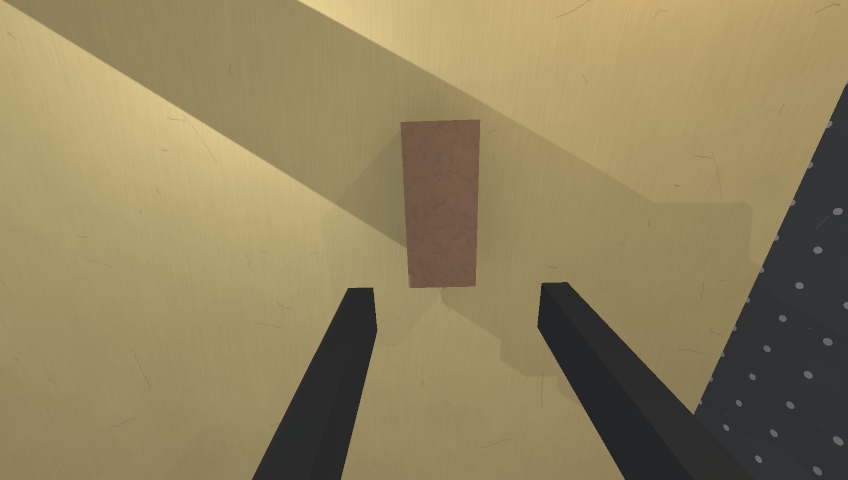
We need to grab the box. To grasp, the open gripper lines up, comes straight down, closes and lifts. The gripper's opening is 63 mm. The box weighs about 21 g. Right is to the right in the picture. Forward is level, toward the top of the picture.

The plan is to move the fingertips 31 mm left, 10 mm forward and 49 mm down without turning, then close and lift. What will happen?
A finger hits the box on the way in.

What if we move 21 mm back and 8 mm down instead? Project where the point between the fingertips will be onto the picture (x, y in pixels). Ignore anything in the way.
(453, 340)

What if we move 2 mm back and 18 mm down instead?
(452, 289)

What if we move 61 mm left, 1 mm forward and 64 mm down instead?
(342, 247)

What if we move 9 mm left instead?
(432, 306)
